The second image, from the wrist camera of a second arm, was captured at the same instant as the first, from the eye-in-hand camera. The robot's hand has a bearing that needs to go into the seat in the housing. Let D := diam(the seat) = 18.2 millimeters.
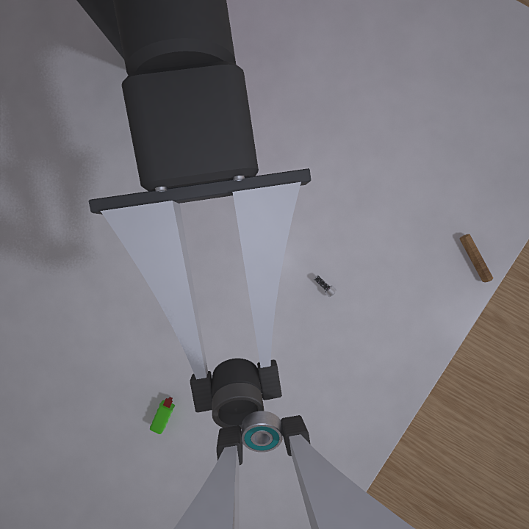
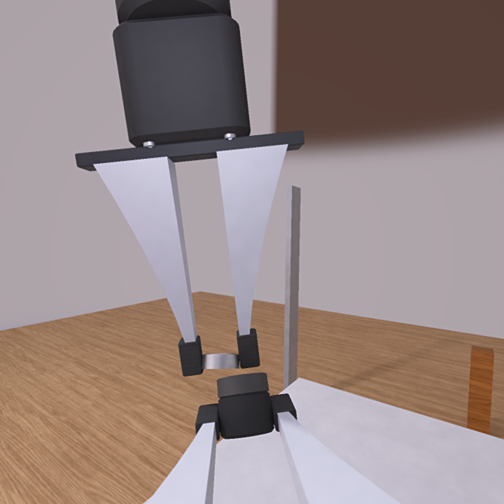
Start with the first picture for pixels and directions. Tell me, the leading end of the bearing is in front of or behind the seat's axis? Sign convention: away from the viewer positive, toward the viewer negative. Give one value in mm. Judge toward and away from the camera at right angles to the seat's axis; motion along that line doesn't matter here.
3.0
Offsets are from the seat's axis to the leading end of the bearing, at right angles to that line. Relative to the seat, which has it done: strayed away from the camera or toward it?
away
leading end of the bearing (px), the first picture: [261, 425]
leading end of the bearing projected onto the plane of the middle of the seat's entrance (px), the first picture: [260, 415]
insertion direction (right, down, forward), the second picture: [0.13, 0.89, -0.43]
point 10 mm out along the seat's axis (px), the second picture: [239, 354]
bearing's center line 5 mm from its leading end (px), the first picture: [261, 435]
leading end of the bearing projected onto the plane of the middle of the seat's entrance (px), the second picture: [221, 379]
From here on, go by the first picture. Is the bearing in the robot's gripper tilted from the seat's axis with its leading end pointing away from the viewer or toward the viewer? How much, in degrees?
away, 6°
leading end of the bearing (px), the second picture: [220, 368]
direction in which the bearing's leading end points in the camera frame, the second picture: [0.01, 0.94, -0.34]
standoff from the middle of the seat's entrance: 5.1 mm
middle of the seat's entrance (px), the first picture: [238, 414]
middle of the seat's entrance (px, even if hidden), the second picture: [241, 376]
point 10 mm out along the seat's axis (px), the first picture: [239, 434]
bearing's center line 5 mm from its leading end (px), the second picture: [221, 357]
